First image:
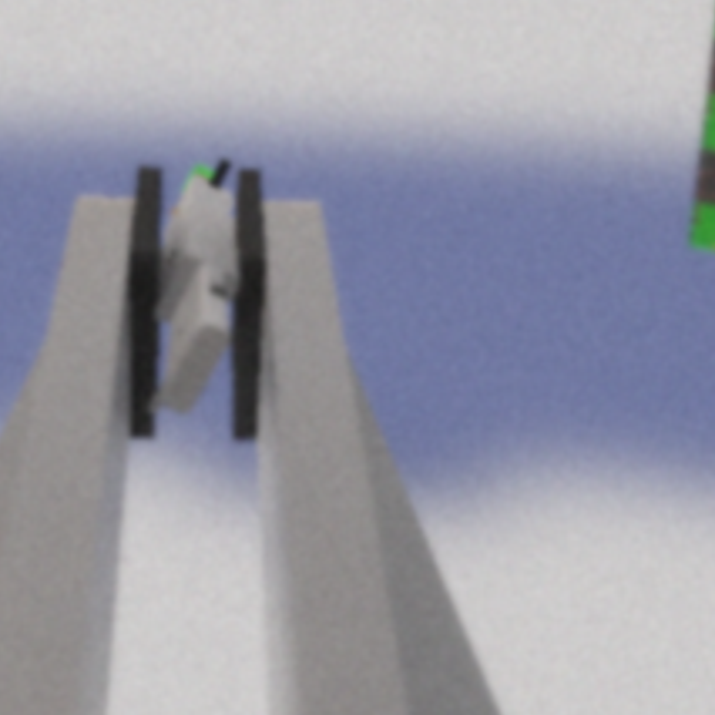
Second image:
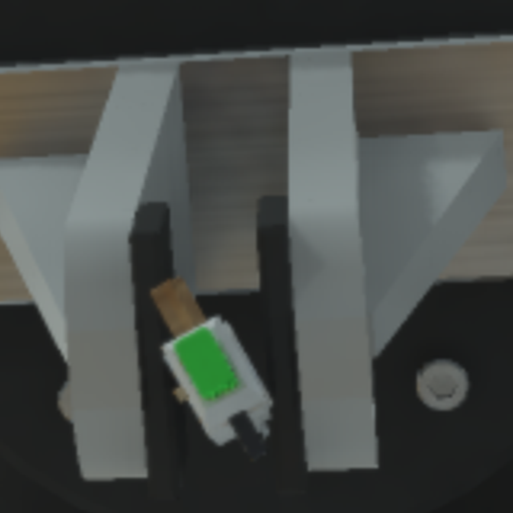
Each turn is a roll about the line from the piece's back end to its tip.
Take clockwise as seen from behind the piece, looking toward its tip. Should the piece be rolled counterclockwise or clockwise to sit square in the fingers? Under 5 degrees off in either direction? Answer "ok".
counterclockwise
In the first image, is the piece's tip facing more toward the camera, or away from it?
away
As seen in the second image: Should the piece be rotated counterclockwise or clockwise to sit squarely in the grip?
clockwise
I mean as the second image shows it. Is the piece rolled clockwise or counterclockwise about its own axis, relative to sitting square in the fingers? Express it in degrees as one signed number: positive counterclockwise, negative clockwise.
+26
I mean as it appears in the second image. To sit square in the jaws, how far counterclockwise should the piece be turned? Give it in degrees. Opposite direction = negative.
-26
